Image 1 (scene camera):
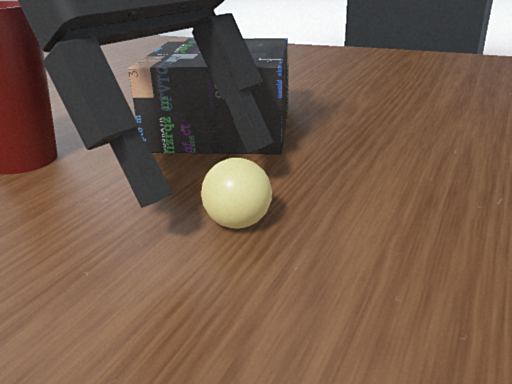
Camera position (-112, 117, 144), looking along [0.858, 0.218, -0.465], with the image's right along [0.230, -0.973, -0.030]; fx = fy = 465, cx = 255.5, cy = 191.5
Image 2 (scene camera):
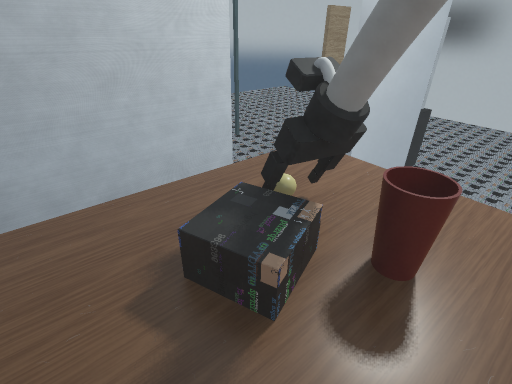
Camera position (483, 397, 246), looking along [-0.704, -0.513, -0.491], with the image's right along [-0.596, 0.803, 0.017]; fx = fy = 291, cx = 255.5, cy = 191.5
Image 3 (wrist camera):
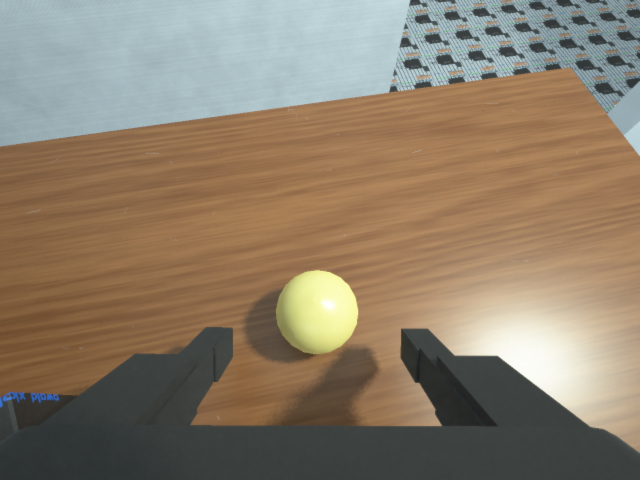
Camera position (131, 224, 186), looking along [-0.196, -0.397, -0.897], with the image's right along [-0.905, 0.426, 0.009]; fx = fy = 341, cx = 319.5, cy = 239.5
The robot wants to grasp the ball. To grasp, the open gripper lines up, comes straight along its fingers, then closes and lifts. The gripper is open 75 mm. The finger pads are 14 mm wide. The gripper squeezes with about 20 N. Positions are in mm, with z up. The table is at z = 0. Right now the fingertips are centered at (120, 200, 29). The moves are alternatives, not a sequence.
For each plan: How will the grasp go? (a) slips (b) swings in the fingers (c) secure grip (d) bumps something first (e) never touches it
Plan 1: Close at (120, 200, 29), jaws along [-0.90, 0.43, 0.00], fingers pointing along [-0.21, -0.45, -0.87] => a
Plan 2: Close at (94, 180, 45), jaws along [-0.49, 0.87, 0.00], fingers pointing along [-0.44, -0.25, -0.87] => e
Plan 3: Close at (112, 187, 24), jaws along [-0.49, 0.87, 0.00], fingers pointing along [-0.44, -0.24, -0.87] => c
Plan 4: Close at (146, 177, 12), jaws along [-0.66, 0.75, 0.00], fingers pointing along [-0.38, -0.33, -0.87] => d
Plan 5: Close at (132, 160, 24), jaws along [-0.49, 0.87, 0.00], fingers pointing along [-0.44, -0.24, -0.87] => d
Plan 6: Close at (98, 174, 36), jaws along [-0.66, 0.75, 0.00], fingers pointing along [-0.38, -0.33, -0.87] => a
